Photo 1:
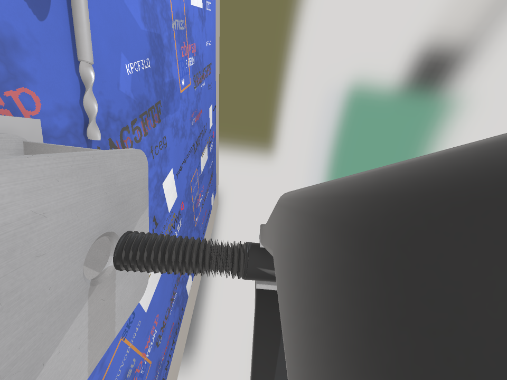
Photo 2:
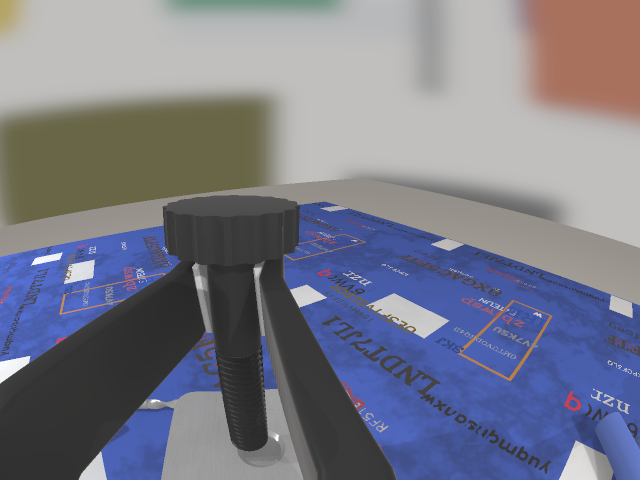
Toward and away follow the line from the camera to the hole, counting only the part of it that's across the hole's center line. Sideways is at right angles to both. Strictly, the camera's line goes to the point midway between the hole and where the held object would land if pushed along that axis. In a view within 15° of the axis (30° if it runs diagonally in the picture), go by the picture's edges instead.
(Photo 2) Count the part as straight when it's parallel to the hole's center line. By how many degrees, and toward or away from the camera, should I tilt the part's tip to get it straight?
3.0 degrees, away from the camera.
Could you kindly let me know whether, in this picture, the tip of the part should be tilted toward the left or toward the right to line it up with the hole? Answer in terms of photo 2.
The tip should be tilted toward the right.
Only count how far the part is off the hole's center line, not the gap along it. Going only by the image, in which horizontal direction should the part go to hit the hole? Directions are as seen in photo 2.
Rightward
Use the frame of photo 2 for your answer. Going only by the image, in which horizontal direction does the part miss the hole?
Leftward
